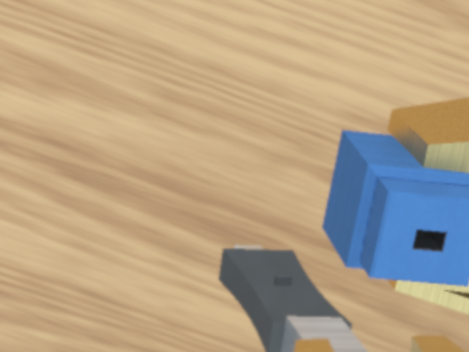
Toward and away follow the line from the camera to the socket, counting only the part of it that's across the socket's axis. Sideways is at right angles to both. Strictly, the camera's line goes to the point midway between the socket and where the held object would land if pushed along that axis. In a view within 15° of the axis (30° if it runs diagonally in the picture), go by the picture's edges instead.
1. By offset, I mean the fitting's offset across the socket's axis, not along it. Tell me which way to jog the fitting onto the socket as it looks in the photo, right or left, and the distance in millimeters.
Right, 23 millimeters
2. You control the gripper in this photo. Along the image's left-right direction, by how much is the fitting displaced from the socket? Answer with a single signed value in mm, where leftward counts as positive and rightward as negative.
+23 mm
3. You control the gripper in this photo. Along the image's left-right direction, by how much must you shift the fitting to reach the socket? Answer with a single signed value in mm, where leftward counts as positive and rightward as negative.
-23 mm
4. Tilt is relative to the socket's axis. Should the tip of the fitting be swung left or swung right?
It should be swung right.
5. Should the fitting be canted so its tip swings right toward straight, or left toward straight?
Right
